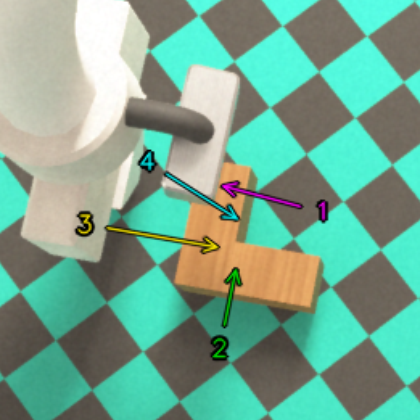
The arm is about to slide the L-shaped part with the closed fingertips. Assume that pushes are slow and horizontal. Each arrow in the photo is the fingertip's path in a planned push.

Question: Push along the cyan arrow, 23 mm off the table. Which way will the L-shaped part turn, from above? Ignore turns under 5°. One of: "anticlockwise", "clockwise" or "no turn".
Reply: clockwise
